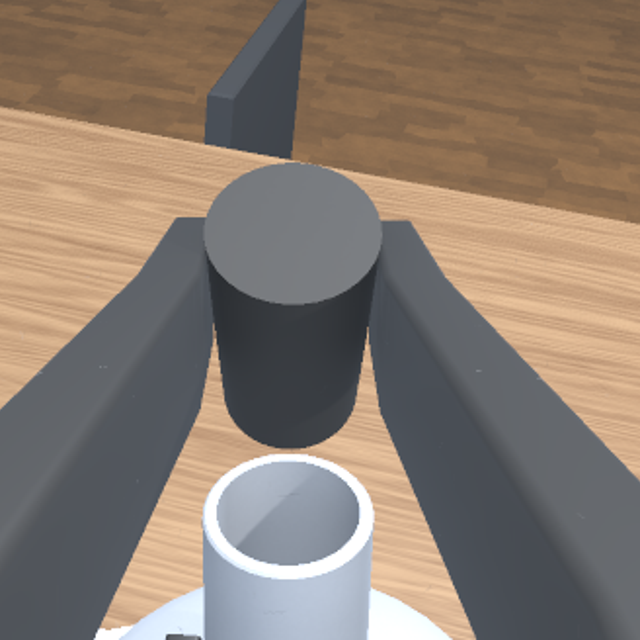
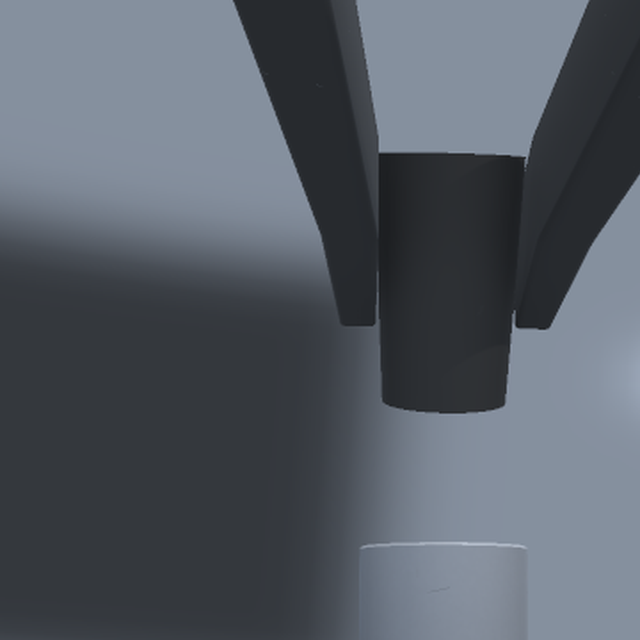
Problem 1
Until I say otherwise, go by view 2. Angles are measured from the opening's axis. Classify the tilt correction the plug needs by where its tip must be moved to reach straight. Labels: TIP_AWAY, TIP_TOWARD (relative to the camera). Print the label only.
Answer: TIP_TOWARD

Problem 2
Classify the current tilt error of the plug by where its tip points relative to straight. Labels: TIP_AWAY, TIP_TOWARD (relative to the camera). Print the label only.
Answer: TIP_AWAY

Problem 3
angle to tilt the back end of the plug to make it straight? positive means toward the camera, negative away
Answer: -21°

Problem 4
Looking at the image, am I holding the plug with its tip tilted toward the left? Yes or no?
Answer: Yes

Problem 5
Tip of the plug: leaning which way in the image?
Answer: Left
